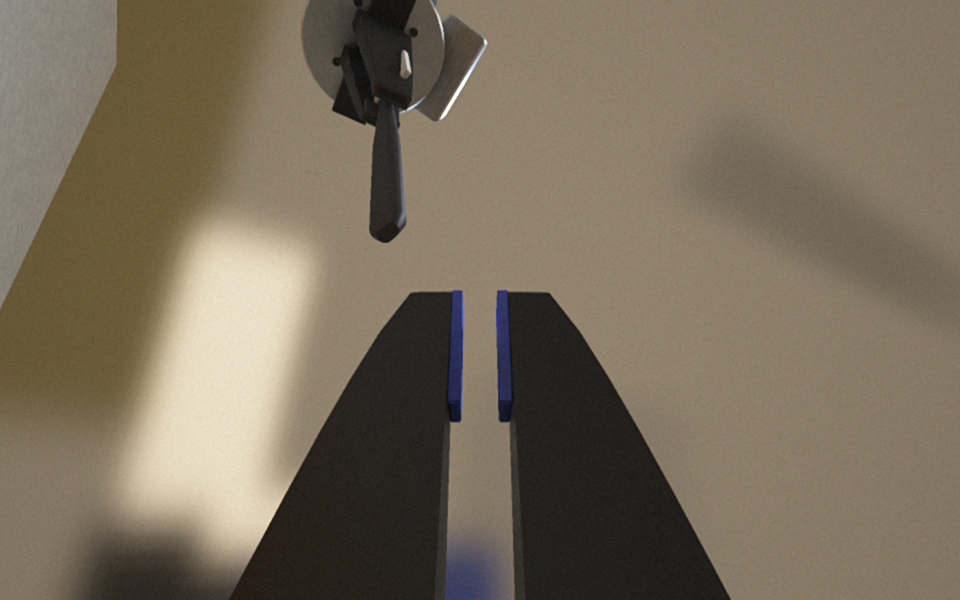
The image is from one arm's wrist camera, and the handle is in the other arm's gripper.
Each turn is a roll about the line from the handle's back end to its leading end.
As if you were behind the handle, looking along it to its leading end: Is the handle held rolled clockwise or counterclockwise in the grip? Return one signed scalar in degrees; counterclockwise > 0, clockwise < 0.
21
